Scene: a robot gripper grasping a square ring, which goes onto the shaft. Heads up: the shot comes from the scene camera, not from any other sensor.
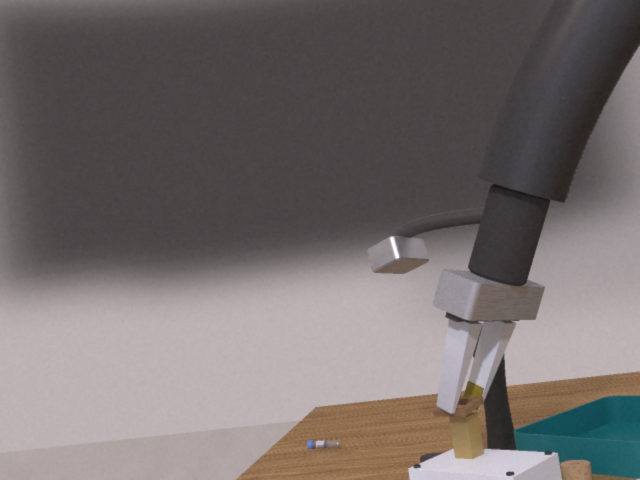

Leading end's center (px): (459, 409)
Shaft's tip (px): (463, 414)
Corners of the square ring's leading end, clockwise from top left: (433, 416), (453, 402), (485, 402), (465, 417)
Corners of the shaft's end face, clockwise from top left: (448, 416), (460, 412), (477, 412), (466, 417)
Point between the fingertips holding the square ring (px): (458, 408)
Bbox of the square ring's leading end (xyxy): [433, 402, 485, 417]
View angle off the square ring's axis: 72°
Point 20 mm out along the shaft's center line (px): (459, 391)
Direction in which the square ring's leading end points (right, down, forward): [0.26, 0.96, 0.06]
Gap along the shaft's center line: 5.4 mm
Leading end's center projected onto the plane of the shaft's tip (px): (460, 415)
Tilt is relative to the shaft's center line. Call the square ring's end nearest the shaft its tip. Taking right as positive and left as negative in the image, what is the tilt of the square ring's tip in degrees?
6°
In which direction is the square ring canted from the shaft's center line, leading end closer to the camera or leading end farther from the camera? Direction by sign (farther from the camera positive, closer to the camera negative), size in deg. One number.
8
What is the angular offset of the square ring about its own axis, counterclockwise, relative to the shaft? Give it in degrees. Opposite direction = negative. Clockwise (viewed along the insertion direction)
0
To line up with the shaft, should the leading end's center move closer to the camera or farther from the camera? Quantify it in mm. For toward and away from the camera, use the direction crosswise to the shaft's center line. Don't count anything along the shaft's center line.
Unclear from this view: probably between 9.0 mm closer and 10.0 mm farther. I'd look again from closer, or from another side.
